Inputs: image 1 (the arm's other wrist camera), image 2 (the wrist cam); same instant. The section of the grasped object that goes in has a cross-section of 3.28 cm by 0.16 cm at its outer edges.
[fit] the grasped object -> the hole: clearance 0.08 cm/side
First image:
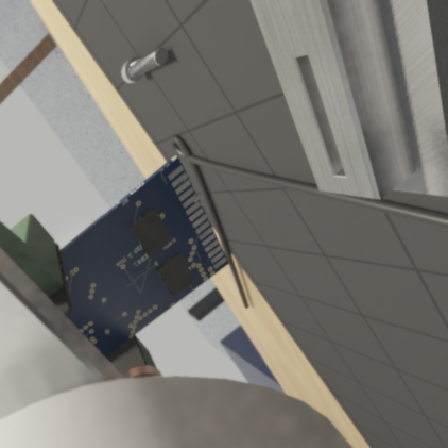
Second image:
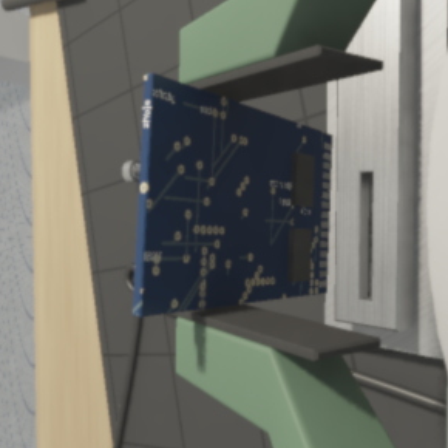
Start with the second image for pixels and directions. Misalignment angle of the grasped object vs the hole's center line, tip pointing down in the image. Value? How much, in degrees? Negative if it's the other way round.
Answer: 3
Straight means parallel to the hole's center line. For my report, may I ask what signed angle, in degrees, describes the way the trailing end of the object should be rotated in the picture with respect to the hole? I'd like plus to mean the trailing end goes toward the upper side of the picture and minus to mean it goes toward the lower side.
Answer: -3°
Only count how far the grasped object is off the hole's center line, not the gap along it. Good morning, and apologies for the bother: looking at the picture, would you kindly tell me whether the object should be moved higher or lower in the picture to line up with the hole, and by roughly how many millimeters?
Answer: Lower, by 6 mm
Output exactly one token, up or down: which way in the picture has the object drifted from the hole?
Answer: up
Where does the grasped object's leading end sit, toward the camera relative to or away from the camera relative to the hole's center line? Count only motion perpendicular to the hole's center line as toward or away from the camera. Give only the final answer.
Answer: Toward
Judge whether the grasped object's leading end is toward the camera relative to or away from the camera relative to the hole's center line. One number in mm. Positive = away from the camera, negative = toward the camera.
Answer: -7
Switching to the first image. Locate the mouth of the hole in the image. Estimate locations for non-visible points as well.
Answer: (321, 121)
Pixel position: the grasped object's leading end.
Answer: (204, 213)
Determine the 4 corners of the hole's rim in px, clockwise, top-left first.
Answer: (295, 58), (307, 56), (345, 177), (333, 175)
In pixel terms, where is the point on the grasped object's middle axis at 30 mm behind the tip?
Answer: (105, 291)
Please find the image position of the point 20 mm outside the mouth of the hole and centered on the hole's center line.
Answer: (254, 179)
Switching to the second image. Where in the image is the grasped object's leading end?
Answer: (326, 213)
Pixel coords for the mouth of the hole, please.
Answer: (365, 236)
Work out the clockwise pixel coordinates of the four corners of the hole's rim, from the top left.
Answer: (360, 171), (372, 171), (371, 301), (359, 299)
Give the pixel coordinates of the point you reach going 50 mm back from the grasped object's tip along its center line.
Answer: (168, 196)
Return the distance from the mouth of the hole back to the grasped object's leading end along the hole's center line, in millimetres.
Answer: 38 mm
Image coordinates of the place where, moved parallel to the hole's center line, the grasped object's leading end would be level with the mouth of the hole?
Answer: (392, 212)
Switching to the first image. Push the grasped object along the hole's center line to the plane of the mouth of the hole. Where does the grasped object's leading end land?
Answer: (340, 96)
